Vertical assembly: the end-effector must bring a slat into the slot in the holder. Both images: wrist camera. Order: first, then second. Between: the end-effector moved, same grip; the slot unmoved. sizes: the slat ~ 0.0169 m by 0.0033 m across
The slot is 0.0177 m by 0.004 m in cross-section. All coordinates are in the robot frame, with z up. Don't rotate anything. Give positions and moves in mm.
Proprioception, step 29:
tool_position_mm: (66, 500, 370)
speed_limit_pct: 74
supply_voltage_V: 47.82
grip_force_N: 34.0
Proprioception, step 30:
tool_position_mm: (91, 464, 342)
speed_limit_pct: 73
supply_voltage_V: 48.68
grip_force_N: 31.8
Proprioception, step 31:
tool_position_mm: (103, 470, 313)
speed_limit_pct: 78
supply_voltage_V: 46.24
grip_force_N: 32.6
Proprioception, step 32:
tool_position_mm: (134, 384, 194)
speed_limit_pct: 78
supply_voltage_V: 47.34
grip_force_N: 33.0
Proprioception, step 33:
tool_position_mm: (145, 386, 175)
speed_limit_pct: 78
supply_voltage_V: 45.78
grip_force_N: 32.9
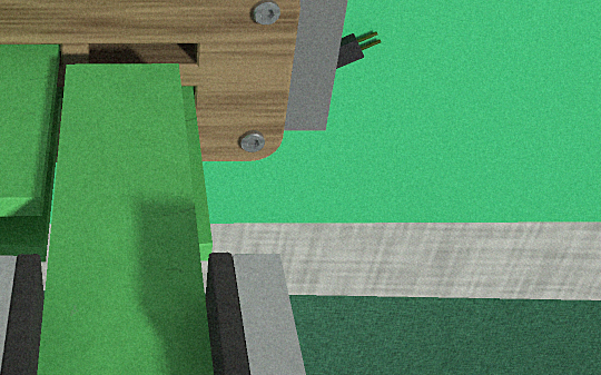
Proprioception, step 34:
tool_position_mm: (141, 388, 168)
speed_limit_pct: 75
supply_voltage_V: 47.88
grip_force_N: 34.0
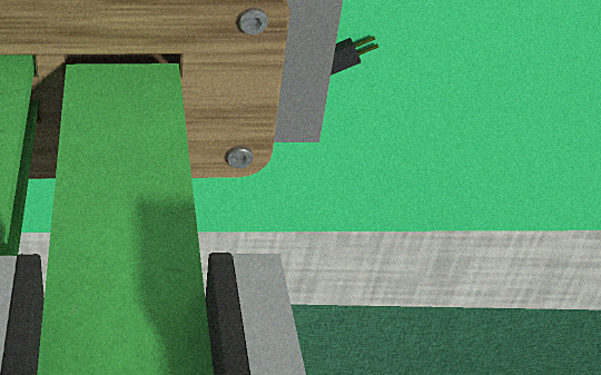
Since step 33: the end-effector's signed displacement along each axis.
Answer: (-4, 2, -7)
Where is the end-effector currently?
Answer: (141, 388, 168)
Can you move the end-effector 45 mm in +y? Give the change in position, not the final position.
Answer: (0, 45, 0)
